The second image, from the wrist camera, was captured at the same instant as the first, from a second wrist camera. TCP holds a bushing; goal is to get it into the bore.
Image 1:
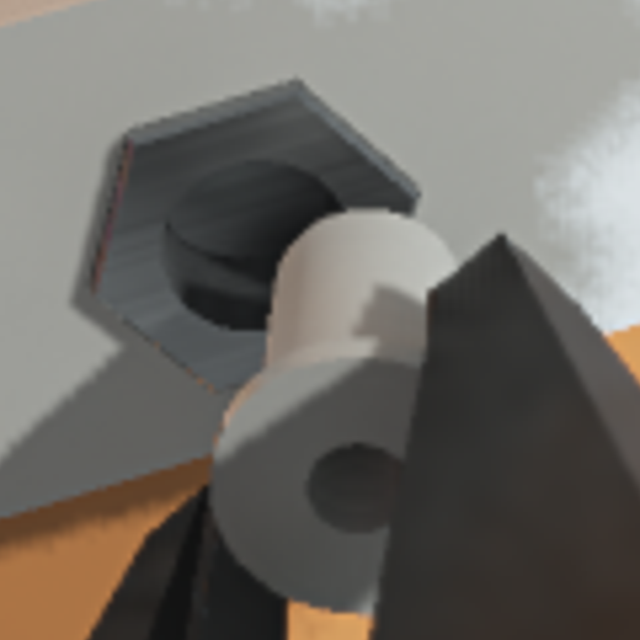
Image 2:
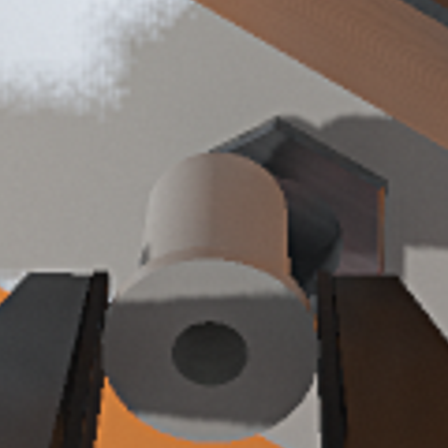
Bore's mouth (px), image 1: (256, 247)
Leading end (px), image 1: (368, 295)
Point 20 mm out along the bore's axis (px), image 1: (286, 401)
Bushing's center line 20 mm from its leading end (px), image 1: (360, 464)
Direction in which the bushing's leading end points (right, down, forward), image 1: [0.00, -0.35, 0.94]
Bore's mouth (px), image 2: (274, 242)
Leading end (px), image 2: (217, 214)
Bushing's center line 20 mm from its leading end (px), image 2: (210, 336)
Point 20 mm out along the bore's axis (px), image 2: (247, 336)
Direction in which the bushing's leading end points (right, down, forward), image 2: [0.00, -0.35, 0.94]
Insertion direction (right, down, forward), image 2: [0.11, -0.24, 0.96]
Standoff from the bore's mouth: 7 mm
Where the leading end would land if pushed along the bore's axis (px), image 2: (227, 188)
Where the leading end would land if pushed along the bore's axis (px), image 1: (355, 249)
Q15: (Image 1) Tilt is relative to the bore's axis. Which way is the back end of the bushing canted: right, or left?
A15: It's canted left.
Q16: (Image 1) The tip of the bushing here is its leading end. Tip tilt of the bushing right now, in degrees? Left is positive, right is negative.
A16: -9°
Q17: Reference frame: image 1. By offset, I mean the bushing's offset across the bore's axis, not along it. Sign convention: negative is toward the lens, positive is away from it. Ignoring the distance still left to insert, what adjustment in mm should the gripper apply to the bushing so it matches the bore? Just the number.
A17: -2
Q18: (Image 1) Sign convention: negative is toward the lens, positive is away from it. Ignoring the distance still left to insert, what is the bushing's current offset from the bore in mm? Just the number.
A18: 2
